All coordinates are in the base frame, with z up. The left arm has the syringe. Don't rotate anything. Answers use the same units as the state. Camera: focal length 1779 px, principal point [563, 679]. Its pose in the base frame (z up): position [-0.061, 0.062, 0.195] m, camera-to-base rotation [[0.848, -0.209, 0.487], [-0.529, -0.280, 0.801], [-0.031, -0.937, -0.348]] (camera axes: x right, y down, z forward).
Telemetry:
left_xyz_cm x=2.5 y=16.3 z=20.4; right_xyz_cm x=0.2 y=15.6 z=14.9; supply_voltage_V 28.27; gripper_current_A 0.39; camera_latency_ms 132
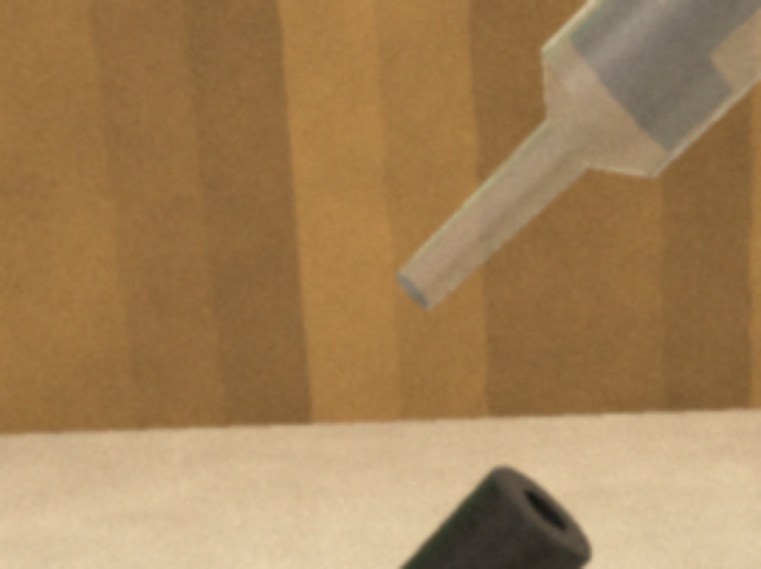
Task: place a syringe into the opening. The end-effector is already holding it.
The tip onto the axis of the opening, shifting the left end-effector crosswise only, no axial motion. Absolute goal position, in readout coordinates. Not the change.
x=4.3 y=16.3 z=19.0
